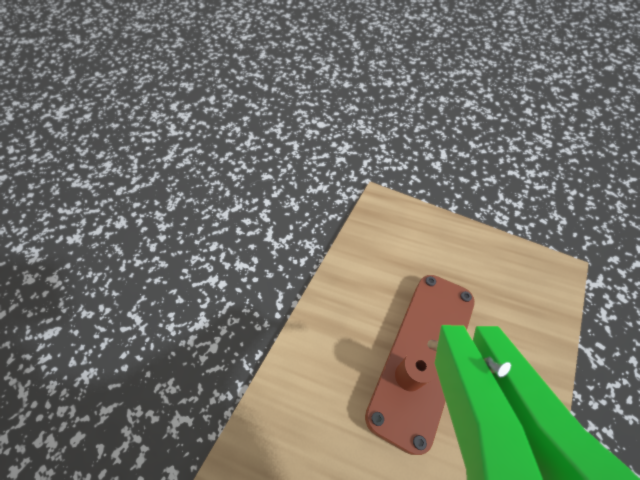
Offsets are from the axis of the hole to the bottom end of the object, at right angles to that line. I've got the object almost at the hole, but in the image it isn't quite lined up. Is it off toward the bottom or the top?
top

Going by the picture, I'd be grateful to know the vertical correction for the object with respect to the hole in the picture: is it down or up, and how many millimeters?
Down, 2.2 mm

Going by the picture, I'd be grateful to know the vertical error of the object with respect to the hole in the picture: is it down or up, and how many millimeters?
Up, 2.2 mm

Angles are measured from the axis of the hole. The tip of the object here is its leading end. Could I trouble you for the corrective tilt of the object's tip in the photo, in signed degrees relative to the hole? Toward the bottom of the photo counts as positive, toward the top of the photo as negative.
+21°

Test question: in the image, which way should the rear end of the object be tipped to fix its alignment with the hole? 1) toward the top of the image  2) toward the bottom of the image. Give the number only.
1

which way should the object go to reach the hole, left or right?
right

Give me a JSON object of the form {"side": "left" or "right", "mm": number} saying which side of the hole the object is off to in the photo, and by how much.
{"side": "left", "mm": 1.7}
